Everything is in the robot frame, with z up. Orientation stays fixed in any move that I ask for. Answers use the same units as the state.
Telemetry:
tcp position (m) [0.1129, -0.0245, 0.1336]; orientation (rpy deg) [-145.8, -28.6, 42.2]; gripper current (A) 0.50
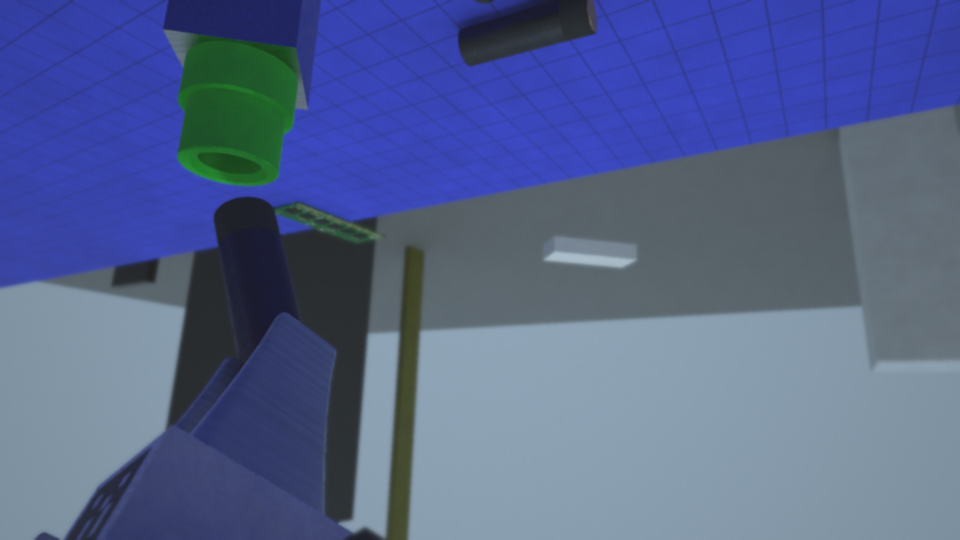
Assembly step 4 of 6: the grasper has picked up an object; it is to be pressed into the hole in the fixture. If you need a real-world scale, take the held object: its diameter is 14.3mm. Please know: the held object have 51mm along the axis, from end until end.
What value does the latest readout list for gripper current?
0.50 A
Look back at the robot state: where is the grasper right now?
[0.1129, -0.0245, 0.1336]
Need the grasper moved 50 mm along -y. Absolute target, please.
[0.1129, -0.0745, 0.1336]
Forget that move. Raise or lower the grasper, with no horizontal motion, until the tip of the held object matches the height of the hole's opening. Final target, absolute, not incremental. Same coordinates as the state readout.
[0.1129, -0.0245, 0.1225]
